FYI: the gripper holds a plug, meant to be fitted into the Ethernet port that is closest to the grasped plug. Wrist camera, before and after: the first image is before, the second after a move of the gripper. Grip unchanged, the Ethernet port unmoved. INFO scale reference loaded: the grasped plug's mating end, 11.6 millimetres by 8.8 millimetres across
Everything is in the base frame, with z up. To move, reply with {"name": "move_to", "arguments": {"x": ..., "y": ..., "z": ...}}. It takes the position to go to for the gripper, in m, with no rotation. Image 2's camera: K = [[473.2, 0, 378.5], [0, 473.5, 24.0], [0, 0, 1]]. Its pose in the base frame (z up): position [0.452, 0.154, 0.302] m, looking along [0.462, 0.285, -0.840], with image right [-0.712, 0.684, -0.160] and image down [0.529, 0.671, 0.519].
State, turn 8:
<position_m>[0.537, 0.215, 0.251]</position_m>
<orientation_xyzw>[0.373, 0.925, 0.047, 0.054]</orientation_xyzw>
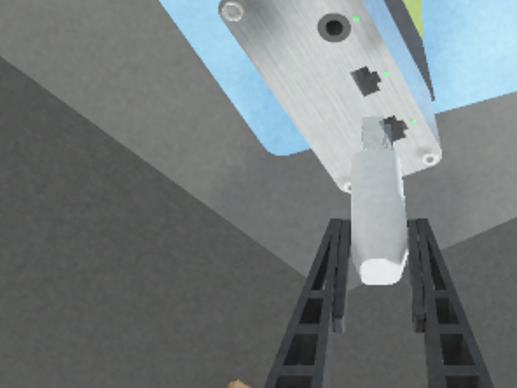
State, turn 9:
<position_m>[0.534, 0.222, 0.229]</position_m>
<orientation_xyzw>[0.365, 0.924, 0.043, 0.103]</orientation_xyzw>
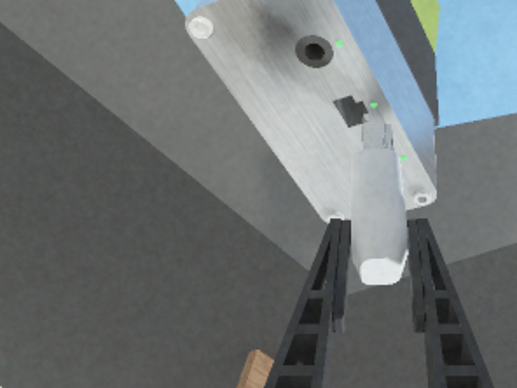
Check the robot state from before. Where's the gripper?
[0.534, 0.222, 0.229]

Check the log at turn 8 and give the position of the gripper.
[0.537, 0.215, 0.251]
